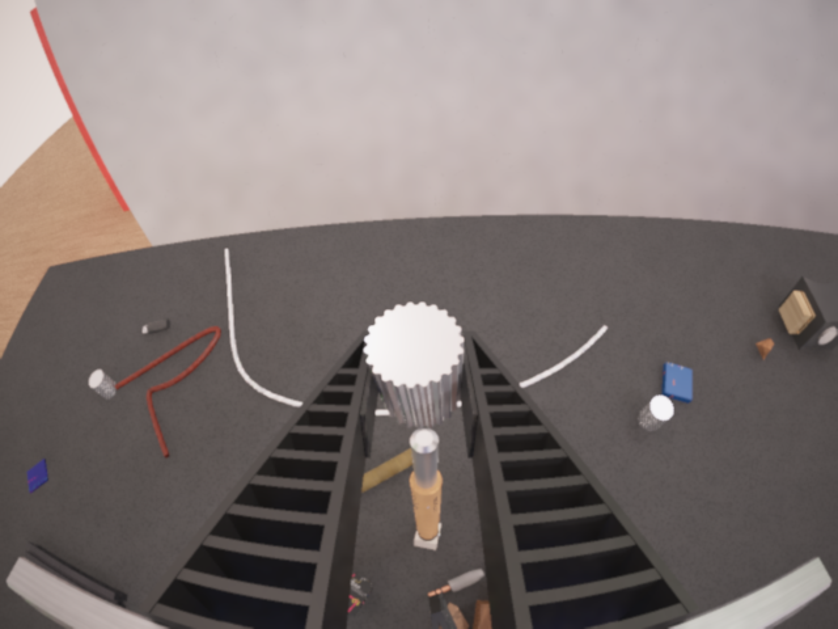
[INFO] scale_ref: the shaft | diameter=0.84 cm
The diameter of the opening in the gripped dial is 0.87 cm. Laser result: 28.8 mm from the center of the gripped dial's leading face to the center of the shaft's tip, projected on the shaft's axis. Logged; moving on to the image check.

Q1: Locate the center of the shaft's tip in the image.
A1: (424, 438)
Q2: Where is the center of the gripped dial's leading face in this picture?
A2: (421, 391)
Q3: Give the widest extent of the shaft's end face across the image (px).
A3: 17 px
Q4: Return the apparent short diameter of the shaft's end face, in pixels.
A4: 15 px
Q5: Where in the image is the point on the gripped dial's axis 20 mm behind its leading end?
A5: (414, 348)
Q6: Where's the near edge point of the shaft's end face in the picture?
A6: (424, 446)
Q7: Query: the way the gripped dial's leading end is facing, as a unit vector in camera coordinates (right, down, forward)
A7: [0.07, 0.59, 0.81]
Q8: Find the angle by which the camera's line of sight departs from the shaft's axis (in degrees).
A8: 25°
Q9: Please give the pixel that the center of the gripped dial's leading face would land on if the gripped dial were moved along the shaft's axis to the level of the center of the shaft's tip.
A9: (423, 442)
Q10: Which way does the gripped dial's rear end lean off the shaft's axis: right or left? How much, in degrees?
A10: left, 3°
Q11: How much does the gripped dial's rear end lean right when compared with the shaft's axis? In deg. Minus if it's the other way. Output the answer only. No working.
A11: -3
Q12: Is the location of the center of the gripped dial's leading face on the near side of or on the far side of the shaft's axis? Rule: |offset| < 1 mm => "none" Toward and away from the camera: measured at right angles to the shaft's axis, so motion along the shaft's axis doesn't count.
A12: near side
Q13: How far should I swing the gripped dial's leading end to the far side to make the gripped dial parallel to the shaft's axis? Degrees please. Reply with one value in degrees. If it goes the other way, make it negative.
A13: -7
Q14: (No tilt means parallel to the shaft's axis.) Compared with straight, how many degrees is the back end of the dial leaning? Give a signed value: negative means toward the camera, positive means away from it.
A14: -7°
